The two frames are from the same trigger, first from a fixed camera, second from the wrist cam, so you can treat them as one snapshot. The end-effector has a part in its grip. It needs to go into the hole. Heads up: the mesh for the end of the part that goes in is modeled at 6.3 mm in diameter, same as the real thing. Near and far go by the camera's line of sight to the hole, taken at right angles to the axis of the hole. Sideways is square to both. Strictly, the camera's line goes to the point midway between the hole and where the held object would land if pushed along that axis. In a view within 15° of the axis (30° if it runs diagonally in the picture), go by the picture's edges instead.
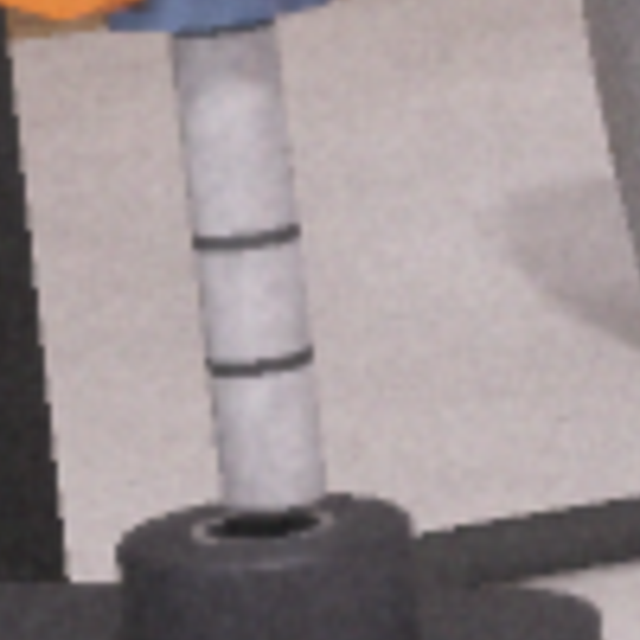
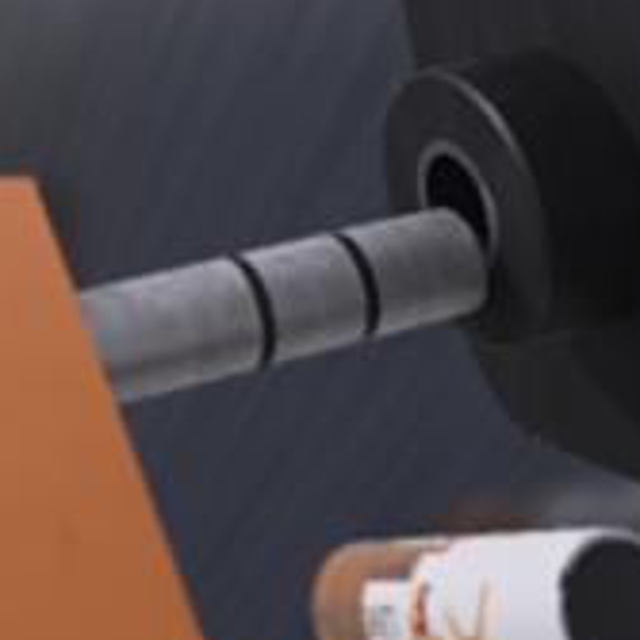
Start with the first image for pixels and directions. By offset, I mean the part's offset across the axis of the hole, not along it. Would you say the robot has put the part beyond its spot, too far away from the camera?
Yes
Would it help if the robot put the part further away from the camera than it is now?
No
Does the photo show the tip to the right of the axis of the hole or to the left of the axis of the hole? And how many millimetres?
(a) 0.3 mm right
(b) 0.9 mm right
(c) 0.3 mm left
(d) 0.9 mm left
b
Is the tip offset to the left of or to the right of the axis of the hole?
right
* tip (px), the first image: (276, 511)
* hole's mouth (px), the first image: (262, 527)
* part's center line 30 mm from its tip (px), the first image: (220, 13)
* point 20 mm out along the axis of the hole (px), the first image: (229, 194)
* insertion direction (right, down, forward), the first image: [0.12, 0.96, 0.25]
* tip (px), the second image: (466, 256)
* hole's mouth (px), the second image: (457, 207)
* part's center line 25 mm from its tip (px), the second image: (128, 339)
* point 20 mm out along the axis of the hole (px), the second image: (191, 271)
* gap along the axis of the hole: 0.2 mm
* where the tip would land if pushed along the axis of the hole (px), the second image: (469, 255)
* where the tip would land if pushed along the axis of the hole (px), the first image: (277, 514)
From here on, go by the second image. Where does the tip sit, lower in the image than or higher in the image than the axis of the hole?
lower
